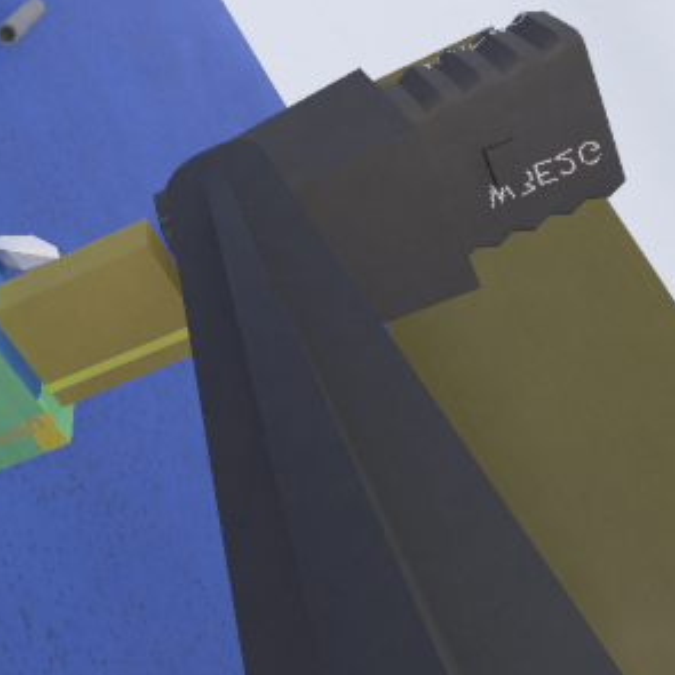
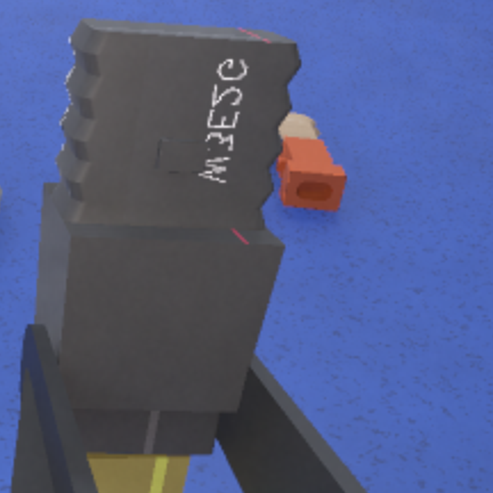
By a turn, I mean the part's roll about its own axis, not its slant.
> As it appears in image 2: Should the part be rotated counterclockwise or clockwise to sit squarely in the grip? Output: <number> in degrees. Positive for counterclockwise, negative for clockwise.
-2
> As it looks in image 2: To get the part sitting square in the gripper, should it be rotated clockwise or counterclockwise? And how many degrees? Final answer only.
2 deg clockwise
